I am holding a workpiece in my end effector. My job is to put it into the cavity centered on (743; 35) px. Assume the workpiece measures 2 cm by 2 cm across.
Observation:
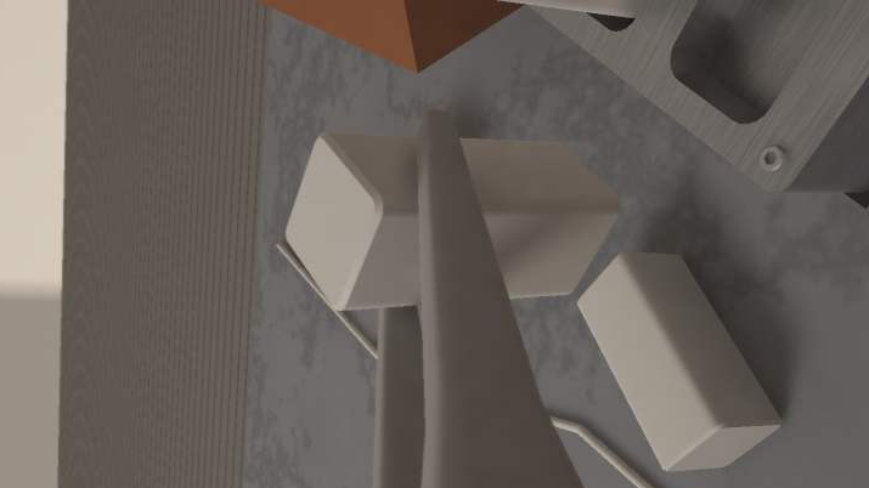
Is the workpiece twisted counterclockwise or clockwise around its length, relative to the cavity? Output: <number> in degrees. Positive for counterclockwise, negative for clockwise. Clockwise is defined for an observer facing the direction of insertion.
0
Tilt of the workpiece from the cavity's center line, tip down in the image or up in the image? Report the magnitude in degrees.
0°
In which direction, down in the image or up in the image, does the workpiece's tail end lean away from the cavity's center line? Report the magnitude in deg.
0°
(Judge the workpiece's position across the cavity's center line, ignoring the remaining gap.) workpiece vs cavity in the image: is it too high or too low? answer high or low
low
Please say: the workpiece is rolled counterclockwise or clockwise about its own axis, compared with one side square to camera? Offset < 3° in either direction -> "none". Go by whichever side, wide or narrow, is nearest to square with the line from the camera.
clockwise
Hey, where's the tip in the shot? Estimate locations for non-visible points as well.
x=563, y=218
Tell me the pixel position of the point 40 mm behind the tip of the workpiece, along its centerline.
x=372, y=221
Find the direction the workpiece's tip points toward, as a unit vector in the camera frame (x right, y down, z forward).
[0.86, -0.09, 0.50]
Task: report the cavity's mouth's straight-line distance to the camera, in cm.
19.8 cm
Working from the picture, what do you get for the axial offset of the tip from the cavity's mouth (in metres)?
0.0403 m
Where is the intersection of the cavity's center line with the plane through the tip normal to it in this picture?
x=586, y=15
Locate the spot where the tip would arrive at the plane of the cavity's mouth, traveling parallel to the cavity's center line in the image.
x=715, y=215
